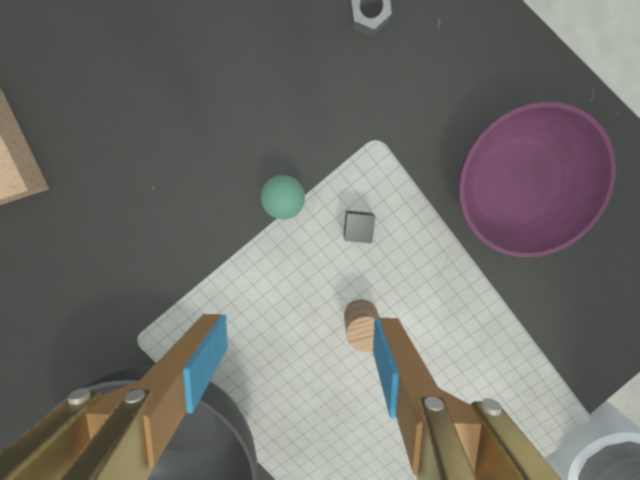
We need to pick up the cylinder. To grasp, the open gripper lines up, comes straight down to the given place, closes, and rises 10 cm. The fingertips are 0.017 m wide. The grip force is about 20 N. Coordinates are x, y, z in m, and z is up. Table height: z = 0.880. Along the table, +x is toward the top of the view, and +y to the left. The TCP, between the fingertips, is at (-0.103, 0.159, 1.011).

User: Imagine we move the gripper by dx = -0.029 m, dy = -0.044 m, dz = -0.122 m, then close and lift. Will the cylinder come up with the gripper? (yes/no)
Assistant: no
